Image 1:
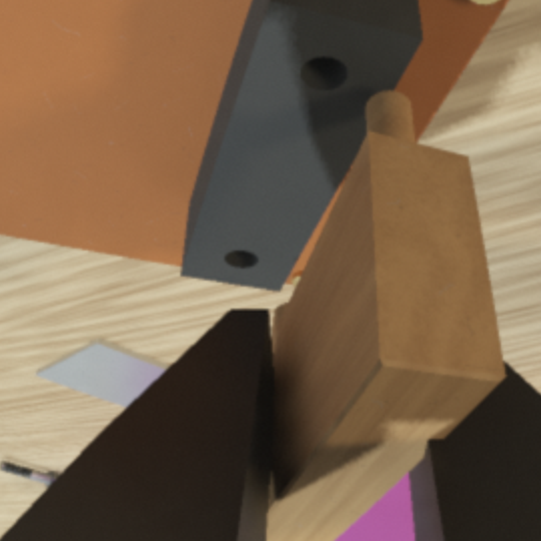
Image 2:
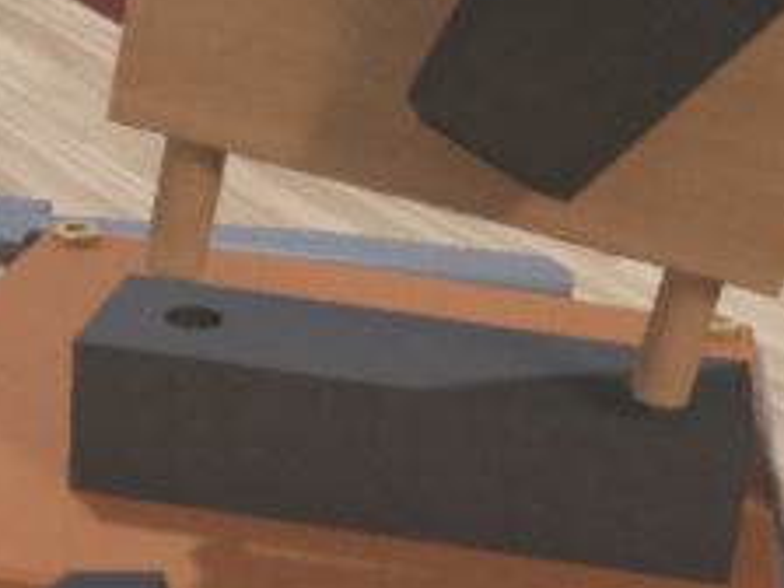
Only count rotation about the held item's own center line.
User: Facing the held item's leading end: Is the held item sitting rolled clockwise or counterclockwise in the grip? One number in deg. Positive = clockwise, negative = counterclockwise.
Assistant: -18
